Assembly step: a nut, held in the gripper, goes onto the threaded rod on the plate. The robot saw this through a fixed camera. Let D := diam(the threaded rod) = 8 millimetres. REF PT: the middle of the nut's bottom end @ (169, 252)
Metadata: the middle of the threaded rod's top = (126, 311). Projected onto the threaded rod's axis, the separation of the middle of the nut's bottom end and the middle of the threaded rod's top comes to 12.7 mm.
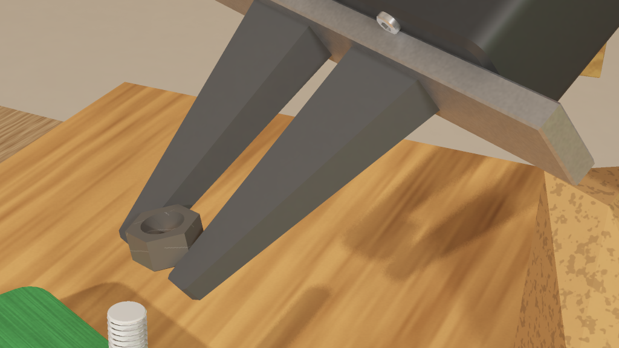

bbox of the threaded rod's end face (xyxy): [107, 300, 146, 322]
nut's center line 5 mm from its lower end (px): (164, 230)
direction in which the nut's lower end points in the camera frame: [0.16, 0.88, 0.45]
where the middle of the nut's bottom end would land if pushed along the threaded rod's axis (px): (171, 306)
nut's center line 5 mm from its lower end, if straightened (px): (169, 230)

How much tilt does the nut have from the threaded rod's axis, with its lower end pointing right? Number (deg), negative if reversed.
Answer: 11

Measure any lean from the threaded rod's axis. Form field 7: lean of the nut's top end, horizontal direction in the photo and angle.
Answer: Left, 11°

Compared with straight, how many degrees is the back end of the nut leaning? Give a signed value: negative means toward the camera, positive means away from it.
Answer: +2°

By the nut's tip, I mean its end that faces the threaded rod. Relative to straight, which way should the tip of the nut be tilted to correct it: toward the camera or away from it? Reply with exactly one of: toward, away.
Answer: away

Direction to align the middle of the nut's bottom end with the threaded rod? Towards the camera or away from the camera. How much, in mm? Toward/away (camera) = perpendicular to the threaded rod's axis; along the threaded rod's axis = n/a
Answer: 1 mm towards

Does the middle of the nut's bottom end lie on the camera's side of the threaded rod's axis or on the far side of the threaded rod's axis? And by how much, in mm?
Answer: 1 mm to the far side
